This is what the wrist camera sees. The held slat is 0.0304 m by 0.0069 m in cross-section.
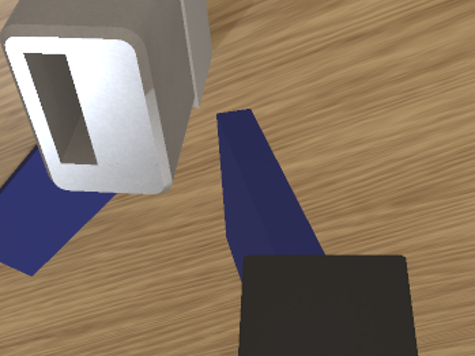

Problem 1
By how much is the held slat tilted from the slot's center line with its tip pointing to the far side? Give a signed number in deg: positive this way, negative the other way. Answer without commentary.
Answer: +21

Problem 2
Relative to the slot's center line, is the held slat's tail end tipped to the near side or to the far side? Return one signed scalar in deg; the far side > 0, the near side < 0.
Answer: -21

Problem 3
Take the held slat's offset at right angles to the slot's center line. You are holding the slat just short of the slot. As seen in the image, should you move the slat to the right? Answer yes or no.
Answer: No

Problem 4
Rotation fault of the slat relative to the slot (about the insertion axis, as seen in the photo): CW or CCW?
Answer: CW

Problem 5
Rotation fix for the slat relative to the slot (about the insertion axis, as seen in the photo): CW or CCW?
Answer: CCW

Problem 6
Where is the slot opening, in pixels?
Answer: [63, 112]

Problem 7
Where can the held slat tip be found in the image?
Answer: [237, 175]

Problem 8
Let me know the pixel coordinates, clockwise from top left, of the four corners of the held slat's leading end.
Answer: [216, 113], [250, 107], [257, 231], [226, 237]

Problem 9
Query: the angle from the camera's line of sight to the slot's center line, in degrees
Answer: 47

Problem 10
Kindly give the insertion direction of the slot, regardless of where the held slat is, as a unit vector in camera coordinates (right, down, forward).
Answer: [0.08, -0.70, 0.71]

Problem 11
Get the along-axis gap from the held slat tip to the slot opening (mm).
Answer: 11.2

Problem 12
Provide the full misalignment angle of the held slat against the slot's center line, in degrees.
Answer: 25
